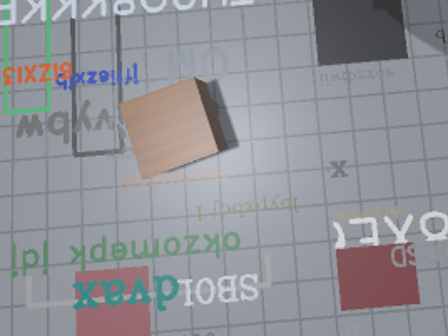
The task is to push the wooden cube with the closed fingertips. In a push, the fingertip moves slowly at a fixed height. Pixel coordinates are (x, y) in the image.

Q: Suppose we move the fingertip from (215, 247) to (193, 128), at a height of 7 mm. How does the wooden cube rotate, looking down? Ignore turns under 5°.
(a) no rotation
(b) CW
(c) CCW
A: c
